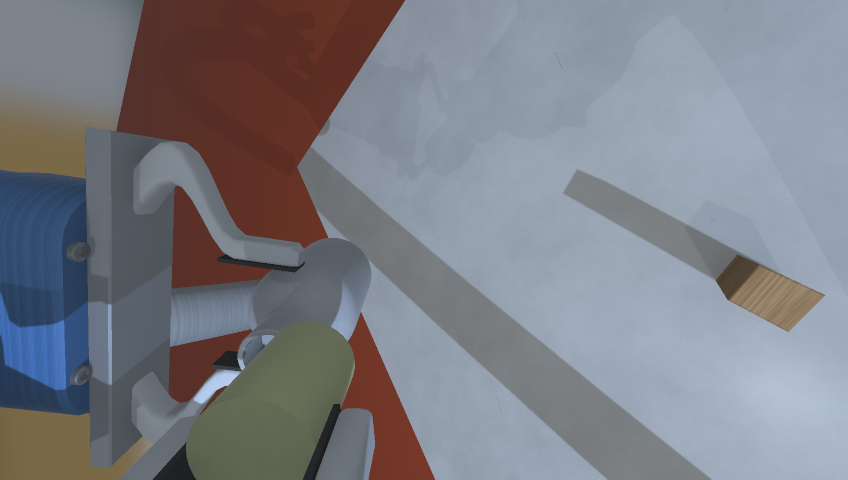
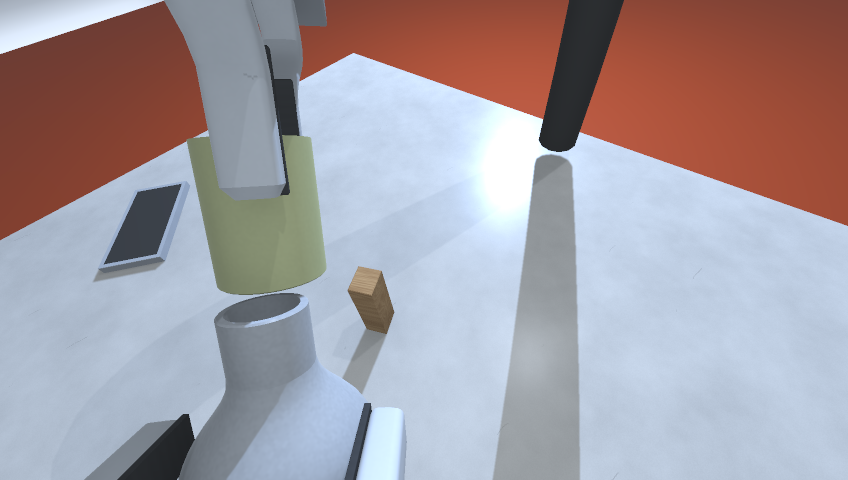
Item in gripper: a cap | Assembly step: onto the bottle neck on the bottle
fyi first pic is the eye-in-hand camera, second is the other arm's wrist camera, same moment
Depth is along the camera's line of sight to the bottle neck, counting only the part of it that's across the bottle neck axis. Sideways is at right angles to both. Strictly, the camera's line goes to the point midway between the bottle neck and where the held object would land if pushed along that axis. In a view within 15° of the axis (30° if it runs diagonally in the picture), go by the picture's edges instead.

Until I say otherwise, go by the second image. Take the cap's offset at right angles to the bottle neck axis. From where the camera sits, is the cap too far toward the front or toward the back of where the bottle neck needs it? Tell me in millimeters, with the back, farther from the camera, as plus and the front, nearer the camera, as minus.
+10.6 mm
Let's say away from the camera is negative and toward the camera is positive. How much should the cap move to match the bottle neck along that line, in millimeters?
+10.6 mm
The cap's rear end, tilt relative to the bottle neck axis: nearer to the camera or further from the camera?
nearer
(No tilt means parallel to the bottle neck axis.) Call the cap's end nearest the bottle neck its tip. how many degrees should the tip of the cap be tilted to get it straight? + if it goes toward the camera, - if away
+4°
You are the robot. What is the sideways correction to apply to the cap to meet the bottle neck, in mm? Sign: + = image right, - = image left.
-2.8 mm
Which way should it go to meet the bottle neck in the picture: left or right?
Left
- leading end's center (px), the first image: x=311, y=361
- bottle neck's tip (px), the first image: x=268, y=358
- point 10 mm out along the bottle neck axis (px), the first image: x=249, y=383
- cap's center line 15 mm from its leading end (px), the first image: x=284, y=405
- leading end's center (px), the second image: x=275, y=275
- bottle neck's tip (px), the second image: x=263, y=307
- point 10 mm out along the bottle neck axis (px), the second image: x=254, y=251
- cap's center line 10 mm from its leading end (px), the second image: x=267, y=227
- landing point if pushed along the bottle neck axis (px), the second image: x=277, y=287
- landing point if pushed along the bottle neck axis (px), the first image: x=314, y=355
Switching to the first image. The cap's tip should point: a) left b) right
a
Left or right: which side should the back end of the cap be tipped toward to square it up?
Right
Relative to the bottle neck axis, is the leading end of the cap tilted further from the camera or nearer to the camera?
nearer
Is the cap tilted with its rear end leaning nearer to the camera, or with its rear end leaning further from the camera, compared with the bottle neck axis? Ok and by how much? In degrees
3° further
